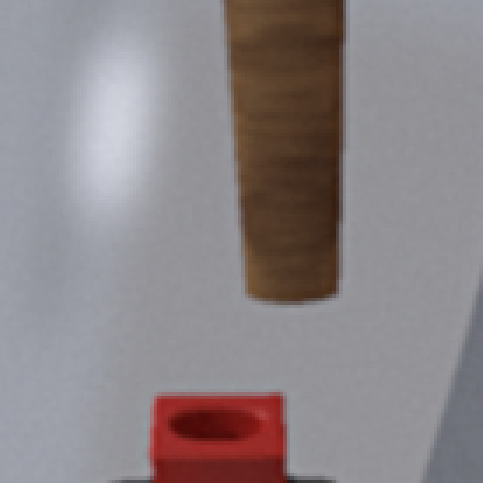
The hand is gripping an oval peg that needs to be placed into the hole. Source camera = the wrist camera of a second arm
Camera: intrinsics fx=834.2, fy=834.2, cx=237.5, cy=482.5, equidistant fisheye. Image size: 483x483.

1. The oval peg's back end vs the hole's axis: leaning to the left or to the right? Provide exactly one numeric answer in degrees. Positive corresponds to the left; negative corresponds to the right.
2
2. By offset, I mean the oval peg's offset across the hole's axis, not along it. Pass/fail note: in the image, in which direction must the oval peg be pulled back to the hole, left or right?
Left
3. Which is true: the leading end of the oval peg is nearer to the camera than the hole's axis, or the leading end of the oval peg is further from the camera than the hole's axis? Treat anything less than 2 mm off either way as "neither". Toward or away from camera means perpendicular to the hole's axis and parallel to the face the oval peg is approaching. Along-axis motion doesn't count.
Further
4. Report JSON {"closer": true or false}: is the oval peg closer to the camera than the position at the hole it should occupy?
{"closer": false}
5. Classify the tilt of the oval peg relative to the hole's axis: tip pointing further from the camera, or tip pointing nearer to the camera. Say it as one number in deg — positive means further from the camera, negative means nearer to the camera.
0
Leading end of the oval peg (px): (292, 293)
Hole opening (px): (218, 422)
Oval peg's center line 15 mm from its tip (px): (289, 145)
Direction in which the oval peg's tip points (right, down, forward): [0.06, 0.59, 0.81]
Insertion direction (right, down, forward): [0.02, 0.59, 0.81]
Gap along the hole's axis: 11.3 mm
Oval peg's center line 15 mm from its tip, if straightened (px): (297, 145)
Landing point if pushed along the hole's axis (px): (289, 381)
